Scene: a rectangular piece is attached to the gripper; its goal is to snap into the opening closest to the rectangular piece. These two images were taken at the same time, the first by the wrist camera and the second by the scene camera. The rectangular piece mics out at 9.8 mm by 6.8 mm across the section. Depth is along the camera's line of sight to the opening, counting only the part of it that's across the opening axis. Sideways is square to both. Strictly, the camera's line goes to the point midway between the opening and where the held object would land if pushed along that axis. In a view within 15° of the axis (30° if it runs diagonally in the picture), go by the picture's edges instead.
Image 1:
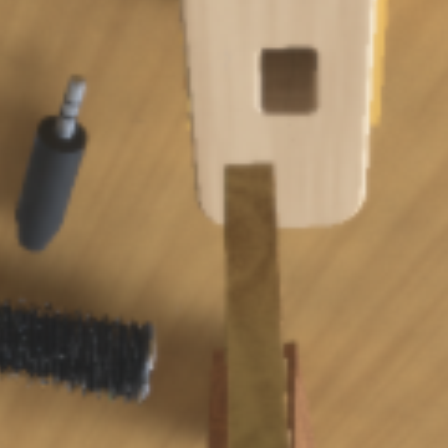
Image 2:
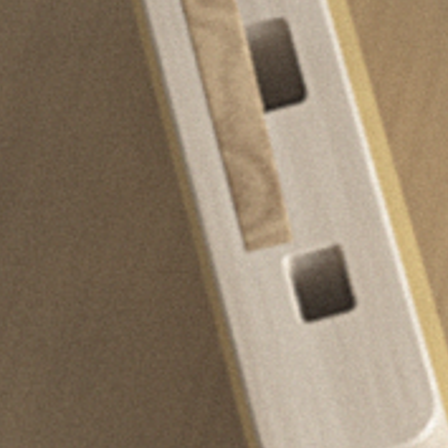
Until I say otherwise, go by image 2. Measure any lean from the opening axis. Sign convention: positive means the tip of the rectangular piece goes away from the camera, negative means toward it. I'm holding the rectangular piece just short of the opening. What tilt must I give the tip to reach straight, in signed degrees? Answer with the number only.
6
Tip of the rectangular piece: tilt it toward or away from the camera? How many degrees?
Away, 6°
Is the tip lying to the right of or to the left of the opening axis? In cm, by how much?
0.46 cm left
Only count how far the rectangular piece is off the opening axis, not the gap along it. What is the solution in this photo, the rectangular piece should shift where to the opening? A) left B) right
B
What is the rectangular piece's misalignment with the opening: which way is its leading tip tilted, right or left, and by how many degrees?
Left, 4 degrees
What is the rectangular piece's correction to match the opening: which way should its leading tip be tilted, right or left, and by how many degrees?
Right, 4 degrees
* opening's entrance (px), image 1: [287, 82]
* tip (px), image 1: [250, 194]
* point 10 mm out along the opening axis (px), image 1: [286, 131]
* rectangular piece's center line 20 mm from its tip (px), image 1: [253, 294]
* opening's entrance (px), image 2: [320, 283]
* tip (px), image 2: [262, 219]
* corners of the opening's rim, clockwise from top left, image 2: [283, 257], [338, 242], [357, 308], [301, 323]
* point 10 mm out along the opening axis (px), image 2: [309, 251]
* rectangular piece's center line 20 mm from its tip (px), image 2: [240, 133]
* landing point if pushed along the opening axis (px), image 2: [288, 290]
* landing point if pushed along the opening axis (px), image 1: [254, 82]
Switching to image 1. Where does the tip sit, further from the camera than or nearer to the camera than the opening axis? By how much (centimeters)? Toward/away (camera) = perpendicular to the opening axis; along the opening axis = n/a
0.01 cm further
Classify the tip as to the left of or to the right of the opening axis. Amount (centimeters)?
0.46 cm left
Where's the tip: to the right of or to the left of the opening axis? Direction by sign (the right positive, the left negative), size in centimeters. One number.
-0.46
